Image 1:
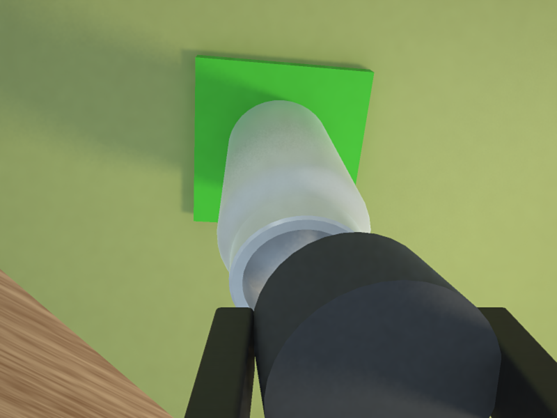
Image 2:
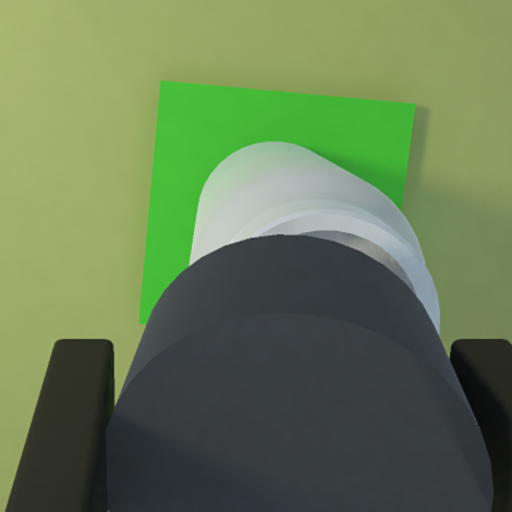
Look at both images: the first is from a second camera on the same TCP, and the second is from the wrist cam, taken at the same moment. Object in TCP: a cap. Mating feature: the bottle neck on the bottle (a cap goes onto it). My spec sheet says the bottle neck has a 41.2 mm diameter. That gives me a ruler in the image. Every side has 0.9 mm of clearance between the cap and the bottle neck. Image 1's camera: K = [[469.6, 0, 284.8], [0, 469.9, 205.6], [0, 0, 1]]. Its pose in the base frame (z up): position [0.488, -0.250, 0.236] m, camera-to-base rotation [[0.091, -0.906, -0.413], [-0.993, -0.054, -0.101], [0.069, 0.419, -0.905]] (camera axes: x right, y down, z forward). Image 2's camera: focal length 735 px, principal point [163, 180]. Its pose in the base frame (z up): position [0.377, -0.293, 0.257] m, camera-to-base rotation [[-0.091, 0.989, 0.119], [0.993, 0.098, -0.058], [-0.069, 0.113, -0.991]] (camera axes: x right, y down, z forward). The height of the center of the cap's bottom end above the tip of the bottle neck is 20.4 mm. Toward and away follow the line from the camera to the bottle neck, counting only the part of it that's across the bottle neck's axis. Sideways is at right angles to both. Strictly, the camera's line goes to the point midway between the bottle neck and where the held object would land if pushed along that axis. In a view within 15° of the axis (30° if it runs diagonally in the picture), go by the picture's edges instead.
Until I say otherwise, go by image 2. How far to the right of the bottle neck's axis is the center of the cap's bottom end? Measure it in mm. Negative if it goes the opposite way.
-9
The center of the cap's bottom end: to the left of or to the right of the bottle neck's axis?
left
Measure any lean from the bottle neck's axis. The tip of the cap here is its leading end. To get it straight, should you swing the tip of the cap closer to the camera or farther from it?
farther
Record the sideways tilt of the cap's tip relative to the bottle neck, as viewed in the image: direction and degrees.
Right, 8°
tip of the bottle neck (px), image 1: [302, 283]
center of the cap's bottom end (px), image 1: [347, 322]
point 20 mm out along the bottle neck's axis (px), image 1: [311, 330]
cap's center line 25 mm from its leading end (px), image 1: [384, 389]
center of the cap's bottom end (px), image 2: [287, 375]
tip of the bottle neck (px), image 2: [324, 322]
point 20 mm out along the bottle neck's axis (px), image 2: [343, 362]
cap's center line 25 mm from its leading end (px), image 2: [288, 482]
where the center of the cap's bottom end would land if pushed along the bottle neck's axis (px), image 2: [276, 332]
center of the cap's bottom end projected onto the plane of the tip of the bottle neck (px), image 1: [333, 275]
